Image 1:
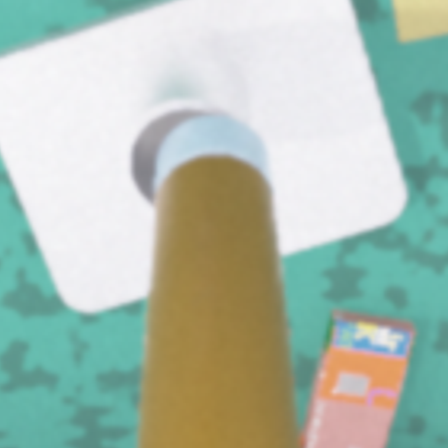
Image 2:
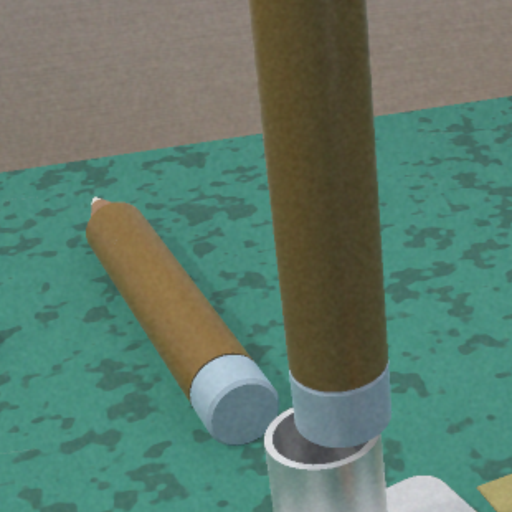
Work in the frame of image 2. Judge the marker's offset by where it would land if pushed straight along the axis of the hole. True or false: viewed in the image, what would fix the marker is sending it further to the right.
False
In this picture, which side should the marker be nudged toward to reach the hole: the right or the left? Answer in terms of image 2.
It should be nudged toward the left.
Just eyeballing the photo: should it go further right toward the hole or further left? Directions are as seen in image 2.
It should go further left.
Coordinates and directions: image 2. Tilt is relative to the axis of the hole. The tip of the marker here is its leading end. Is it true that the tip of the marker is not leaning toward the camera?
Yes
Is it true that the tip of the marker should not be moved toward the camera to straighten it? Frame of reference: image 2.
No
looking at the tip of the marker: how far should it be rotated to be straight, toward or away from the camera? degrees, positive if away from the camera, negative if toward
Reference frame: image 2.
-5.2°
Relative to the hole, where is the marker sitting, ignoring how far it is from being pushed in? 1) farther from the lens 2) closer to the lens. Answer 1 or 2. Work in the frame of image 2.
1
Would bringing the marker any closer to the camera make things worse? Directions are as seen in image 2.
No
